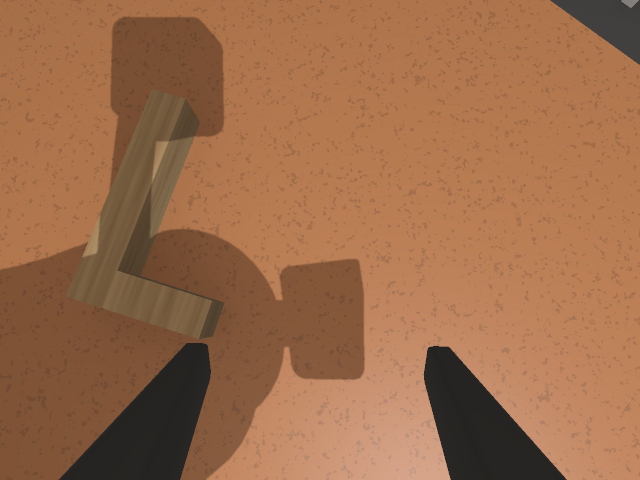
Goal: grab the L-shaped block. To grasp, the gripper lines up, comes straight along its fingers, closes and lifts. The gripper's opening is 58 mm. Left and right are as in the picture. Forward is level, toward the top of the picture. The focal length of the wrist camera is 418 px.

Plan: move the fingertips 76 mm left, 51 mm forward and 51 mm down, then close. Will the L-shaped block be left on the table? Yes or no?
No
